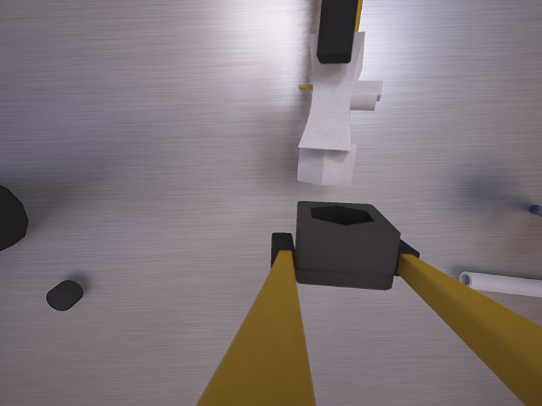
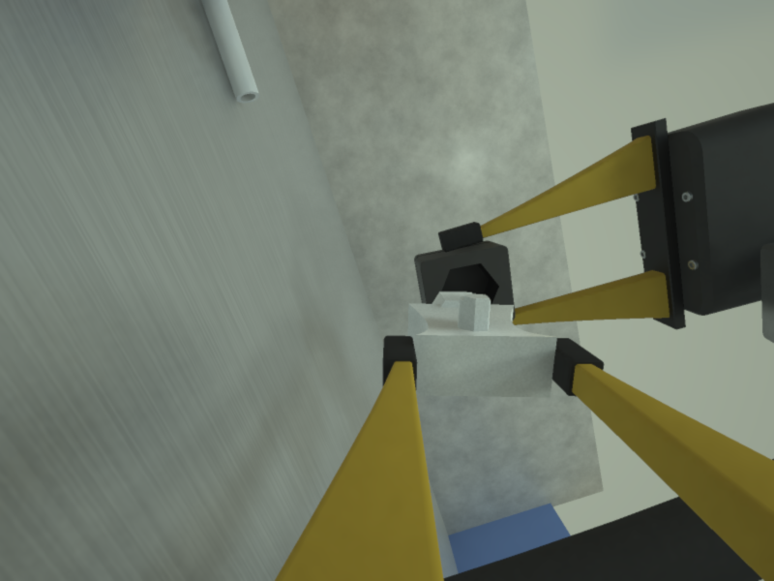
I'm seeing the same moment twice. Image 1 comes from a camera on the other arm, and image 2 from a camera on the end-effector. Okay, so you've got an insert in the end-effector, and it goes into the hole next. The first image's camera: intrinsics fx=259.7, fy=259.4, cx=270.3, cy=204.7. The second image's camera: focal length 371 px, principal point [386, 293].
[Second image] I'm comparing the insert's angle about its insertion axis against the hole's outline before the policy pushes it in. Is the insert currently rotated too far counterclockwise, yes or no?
No.

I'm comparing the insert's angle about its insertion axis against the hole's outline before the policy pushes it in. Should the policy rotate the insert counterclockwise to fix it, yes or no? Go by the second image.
Yes.

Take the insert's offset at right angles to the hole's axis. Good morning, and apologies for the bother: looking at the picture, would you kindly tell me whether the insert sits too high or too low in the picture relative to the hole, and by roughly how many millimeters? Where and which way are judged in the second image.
Too low, by 9 mm

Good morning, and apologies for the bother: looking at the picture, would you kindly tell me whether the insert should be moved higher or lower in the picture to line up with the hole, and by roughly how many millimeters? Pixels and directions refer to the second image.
Higher, by 9 mm

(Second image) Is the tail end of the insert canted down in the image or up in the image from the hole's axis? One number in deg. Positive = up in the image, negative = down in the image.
1.8

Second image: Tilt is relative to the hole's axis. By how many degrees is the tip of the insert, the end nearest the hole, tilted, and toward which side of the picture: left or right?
3.7° to the right

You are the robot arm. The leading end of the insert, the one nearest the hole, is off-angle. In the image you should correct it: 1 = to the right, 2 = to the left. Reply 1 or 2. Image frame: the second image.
2

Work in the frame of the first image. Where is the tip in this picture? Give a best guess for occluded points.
[324, 182]

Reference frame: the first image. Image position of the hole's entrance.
[340, 214]

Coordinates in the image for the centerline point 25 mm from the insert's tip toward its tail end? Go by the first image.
[330, 130]

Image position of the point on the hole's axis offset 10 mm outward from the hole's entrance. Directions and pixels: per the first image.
[342, 193]

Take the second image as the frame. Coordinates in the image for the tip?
[453, 317]

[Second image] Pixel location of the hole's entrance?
[469, 292]

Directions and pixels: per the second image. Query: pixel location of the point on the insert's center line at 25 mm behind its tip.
[463, 334]

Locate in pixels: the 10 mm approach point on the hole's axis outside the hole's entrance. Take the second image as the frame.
[474, 297]

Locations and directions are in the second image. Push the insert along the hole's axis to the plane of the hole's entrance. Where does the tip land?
[447, 310]

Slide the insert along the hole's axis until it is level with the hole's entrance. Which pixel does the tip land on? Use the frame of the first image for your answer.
[322, 206]

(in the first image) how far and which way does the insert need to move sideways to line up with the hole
9 mm right

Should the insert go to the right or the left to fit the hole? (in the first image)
It should go to the right.
